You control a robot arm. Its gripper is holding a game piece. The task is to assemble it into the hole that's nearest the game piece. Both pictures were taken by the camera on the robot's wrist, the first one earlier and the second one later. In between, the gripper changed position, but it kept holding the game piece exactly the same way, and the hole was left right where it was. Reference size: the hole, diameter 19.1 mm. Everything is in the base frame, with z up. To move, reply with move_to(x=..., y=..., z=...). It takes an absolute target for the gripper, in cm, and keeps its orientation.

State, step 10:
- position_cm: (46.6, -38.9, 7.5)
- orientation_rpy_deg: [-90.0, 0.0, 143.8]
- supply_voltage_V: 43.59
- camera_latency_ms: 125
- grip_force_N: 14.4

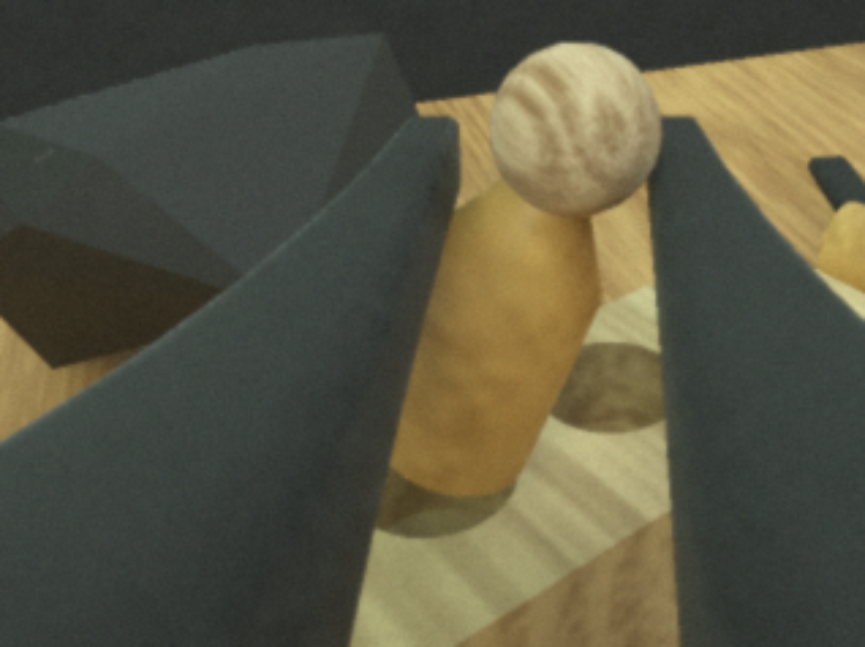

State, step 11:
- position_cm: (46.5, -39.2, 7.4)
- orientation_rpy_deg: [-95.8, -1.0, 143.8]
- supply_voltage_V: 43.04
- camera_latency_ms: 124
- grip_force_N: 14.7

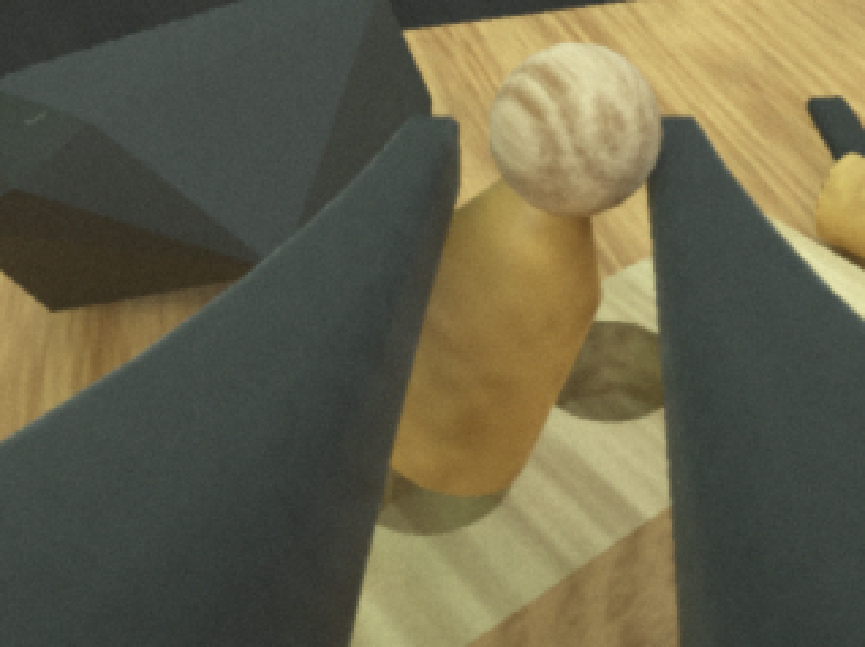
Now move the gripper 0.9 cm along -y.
move_to(x=46.5, y=-40.1, z=7.4)
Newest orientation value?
[-95.8, -1.0, 143.8]
